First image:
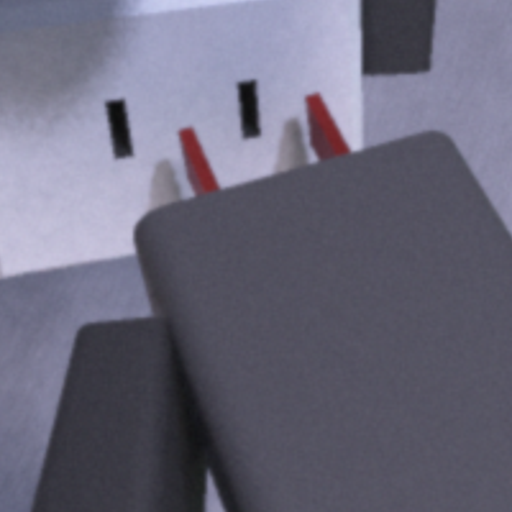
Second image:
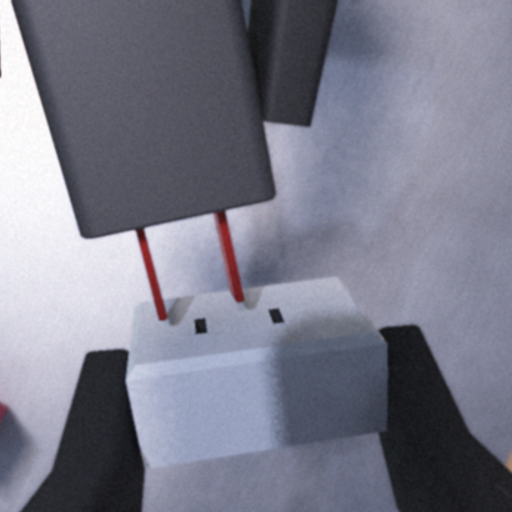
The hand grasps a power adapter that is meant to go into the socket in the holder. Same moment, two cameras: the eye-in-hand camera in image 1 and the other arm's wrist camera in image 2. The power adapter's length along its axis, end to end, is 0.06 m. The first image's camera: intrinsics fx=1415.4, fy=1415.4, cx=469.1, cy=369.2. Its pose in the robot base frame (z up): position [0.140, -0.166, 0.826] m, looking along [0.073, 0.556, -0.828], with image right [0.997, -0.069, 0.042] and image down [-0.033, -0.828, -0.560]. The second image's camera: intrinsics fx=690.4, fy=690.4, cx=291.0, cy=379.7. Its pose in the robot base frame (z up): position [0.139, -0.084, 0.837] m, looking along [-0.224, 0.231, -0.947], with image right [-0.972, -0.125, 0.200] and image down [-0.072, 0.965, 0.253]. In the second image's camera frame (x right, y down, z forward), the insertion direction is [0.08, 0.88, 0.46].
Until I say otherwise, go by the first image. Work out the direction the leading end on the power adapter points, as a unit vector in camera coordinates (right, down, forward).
[-0.39, -0.71, 0.58]

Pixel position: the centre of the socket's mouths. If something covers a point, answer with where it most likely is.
(185, 119)

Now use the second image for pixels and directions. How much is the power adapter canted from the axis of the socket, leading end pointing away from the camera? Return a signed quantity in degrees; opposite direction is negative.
-5

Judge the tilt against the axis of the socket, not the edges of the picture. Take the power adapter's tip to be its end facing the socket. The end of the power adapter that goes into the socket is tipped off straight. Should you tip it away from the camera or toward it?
away

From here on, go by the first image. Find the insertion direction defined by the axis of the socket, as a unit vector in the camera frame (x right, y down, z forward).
[-0.32, -0.67, 0.68]

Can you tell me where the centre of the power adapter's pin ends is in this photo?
(251, 133)

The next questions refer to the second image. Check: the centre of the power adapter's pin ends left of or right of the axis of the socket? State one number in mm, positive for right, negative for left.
-5.9

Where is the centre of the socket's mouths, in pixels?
(238, 320)

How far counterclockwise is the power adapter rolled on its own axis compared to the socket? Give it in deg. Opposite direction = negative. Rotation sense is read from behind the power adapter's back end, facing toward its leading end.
4

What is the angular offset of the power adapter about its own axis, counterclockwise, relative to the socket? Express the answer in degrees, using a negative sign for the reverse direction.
4

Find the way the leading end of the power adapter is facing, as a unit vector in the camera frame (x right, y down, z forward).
[0.18, 0.91, 0.39]

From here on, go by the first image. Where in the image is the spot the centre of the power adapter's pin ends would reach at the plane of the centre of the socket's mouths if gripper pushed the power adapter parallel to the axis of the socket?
(245, 117)

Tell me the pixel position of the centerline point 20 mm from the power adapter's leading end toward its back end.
(318, 270)

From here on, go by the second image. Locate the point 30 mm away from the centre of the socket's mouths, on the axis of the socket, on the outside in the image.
(215, 132)

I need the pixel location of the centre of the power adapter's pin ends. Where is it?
(200, 307)

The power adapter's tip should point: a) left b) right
a

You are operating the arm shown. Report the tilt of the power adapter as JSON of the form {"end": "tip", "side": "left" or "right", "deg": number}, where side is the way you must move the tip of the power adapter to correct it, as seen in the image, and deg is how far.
{"end": "tip", "side": "left", "deg": 5}

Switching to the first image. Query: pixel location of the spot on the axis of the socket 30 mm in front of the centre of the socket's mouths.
(249, 315)

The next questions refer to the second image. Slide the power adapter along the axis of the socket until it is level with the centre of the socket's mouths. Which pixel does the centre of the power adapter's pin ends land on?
(203, 323)

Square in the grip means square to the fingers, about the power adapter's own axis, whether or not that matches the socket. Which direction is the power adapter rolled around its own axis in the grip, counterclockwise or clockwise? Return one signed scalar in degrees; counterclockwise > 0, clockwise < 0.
-2

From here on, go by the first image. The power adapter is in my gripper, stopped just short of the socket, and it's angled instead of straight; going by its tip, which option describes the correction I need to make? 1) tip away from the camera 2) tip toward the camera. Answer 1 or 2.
1
